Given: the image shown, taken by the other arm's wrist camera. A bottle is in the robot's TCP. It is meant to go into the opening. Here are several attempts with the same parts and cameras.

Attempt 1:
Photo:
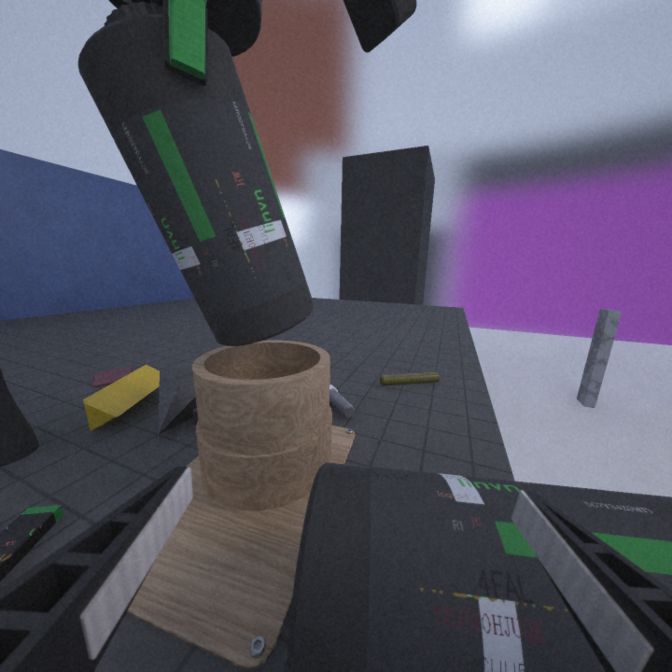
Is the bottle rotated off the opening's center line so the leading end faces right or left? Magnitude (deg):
19° right
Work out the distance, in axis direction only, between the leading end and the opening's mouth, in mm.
21.9

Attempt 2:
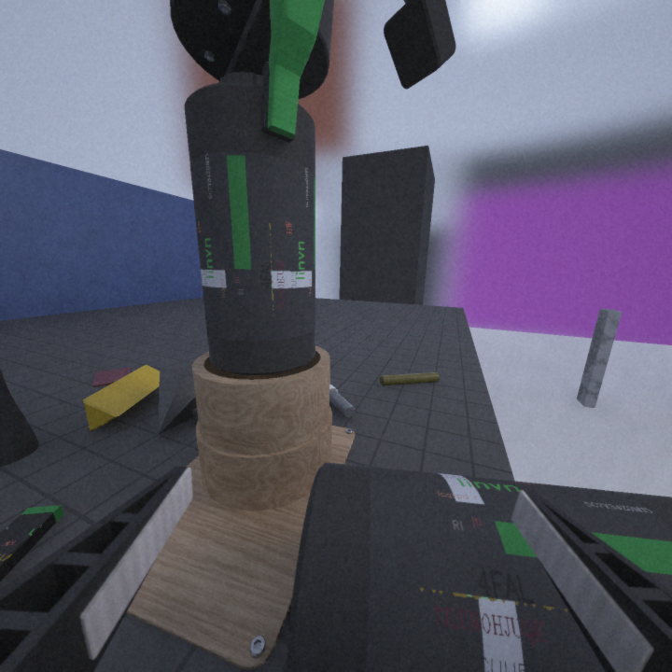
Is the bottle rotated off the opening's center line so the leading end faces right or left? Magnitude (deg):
0°
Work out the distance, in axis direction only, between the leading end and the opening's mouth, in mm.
0.1

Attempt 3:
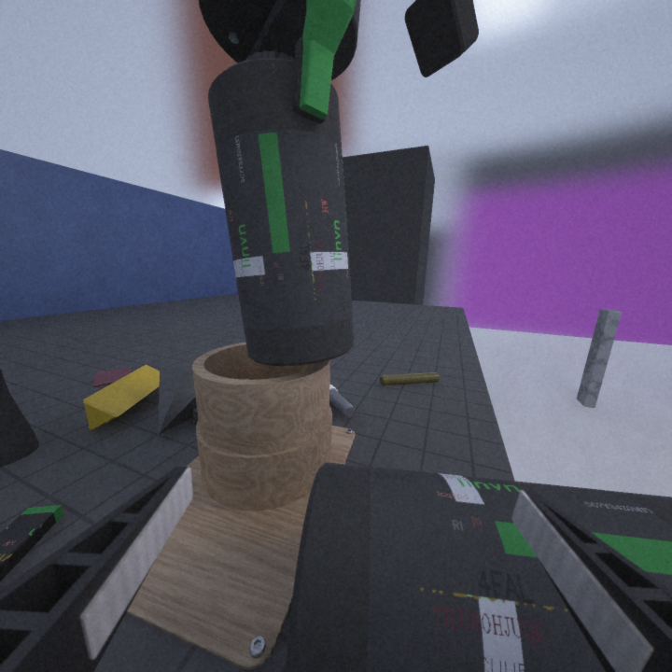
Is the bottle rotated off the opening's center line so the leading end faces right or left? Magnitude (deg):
5° right
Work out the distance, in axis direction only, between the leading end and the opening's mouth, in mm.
7.5

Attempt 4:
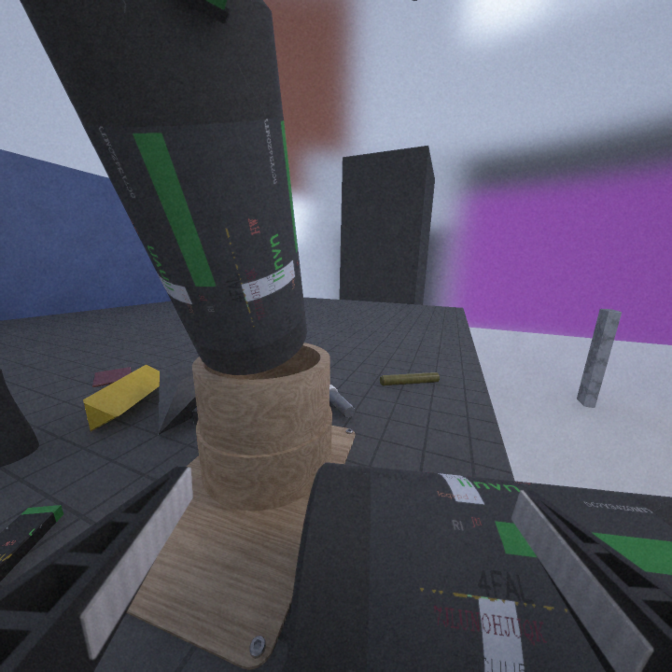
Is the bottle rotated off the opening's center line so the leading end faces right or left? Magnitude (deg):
9° right
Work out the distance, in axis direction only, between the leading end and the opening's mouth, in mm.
15.3

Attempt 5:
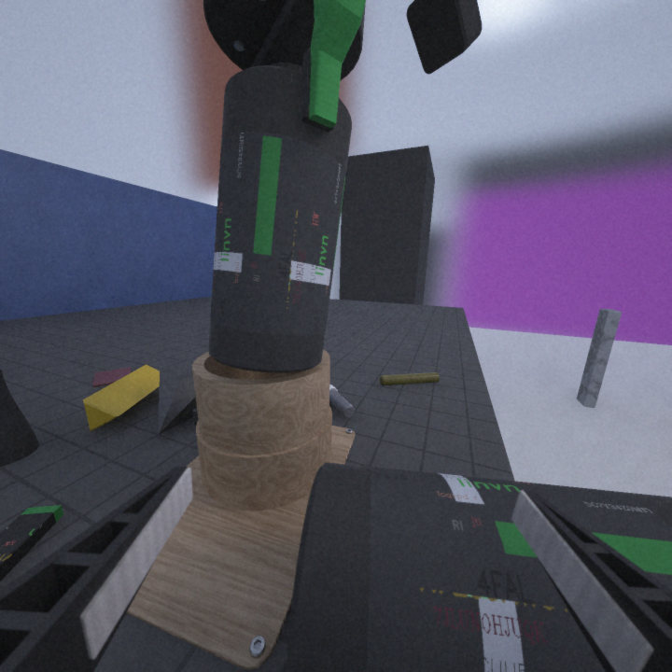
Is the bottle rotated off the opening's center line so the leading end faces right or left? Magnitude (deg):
8° left
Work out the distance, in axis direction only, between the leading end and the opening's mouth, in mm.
4.6

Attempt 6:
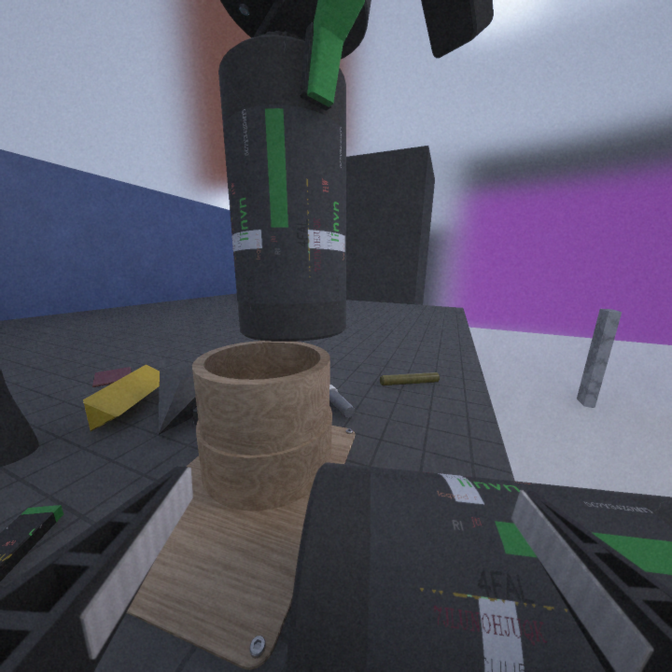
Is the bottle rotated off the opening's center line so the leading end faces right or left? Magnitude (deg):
1° right
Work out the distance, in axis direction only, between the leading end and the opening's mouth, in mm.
18.5

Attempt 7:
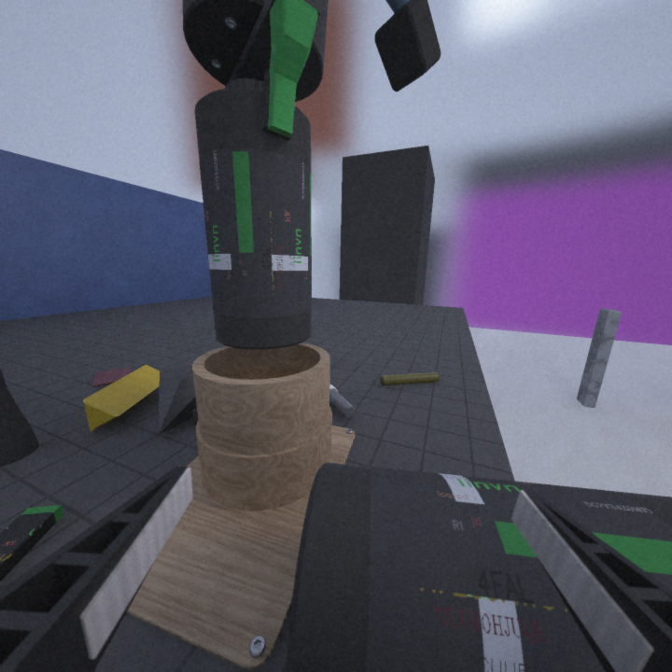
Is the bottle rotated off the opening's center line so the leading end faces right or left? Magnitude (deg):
0°
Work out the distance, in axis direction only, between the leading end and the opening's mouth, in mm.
8.6

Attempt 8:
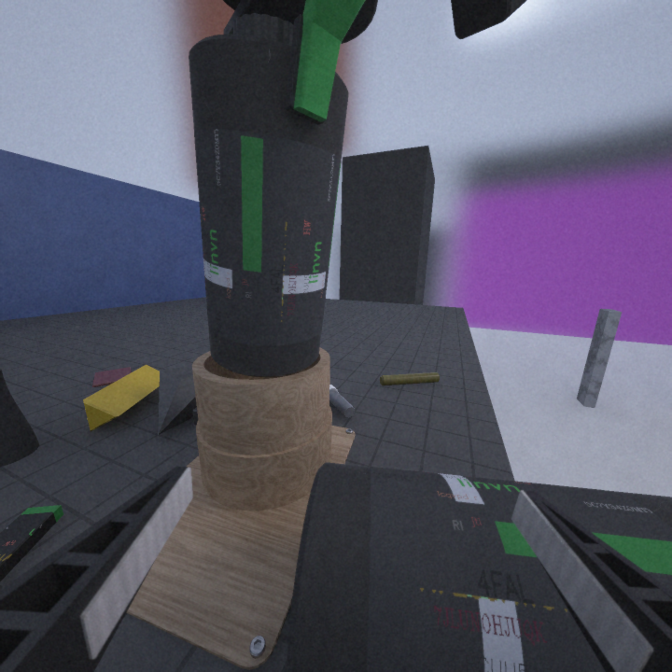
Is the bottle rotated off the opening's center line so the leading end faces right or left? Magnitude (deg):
3° left
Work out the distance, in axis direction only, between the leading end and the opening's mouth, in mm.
6.5
